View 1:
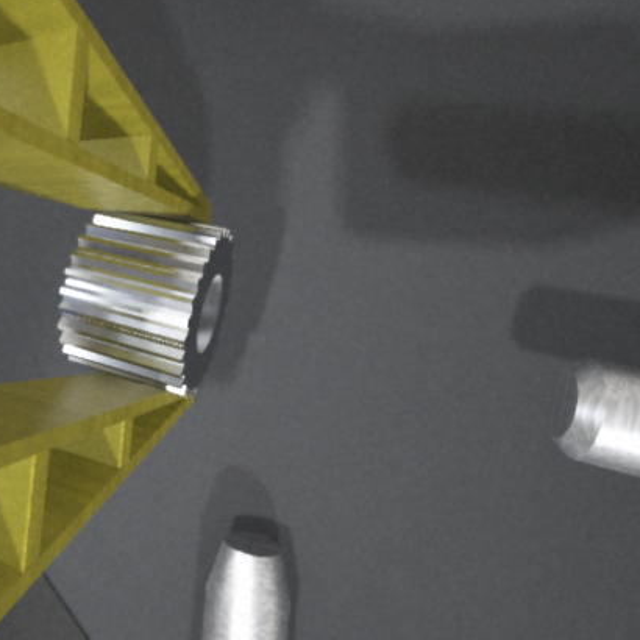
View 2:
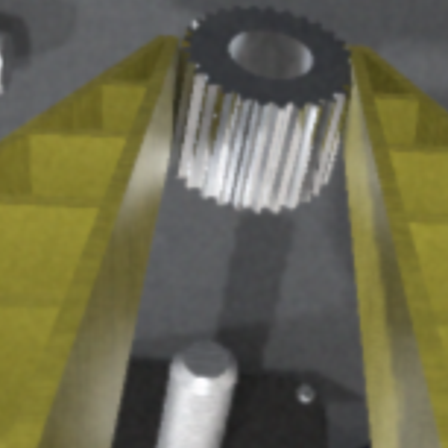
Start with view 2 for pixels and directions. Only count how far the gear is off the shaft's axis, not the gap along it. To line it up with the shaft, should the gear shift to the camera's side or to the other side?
the camera's side

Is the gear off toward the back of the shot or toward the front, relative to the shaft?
Toward the back
